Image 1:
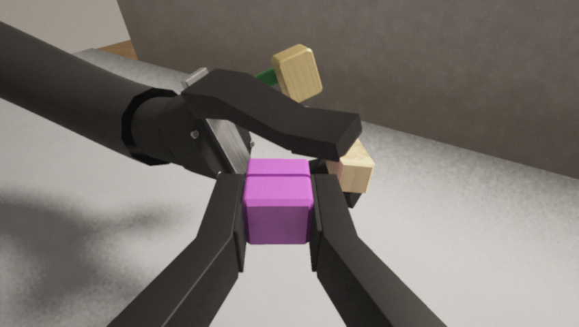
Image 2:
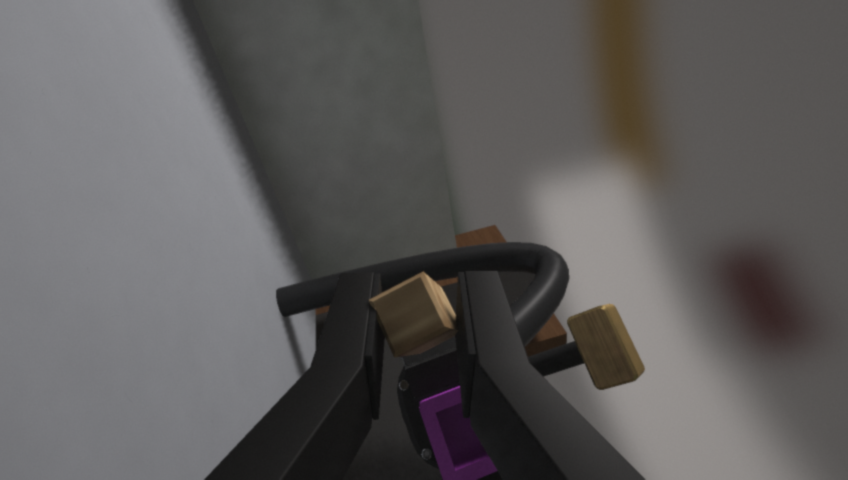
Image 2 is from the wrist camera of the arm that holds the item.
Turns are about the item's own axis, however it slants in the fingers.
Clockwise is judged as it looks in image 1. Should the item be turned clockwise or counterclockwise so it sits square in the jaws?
Counterclockwise
